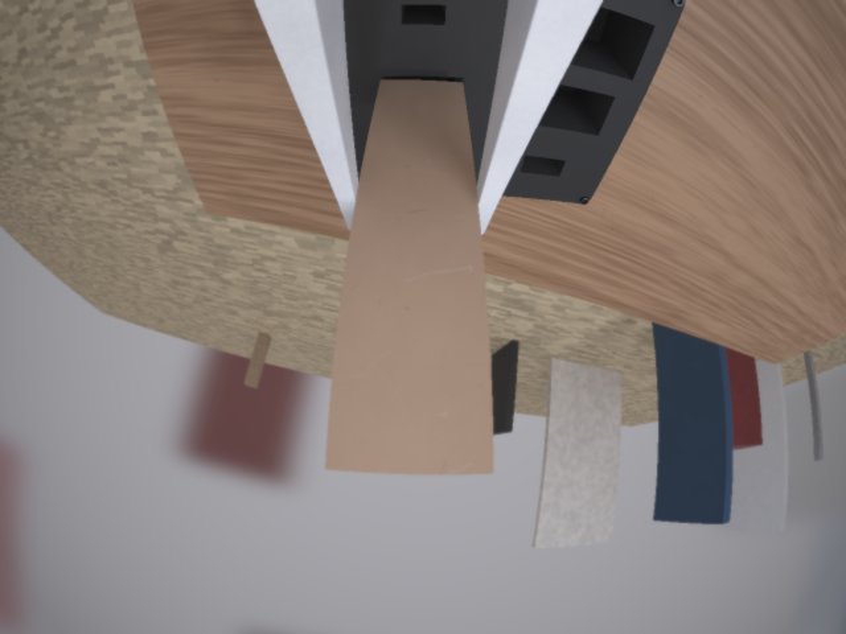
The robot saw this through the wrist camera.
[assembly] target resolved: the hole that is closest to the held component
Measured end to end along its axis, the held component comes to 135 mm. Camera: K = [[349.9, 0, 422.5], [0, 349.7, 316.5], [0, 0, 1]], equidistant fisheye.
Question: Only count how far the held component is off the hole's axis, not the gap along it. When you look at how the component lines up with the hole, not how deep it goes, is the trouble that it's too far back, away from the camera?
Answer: No

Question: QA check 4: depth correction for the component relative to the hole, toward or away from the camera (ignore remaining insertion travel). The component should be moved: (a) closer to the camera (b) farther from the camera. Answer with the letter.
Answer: b

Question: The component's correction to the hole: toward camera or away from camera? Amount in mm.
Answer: Away from camera, 4.3 mm.
